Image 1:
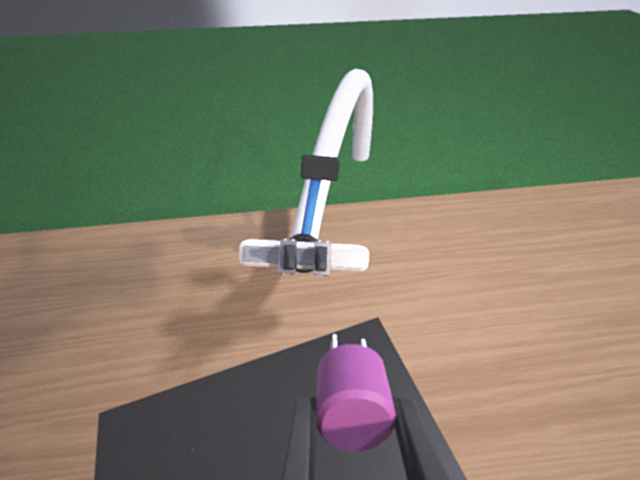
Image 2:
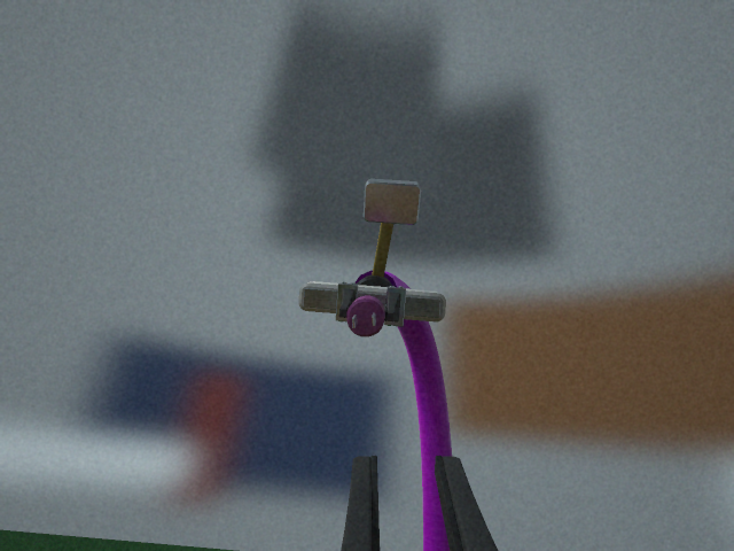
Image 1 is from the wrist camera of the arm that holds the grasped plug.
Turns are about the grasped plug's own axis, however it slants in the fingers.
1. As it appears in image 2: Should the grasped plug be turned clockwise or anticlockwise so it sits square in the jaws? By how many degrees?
Clockwise, 10.4°

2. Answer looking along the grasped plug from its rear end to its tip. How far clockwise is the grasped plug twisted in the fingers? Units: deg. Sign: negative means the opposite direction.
10.4
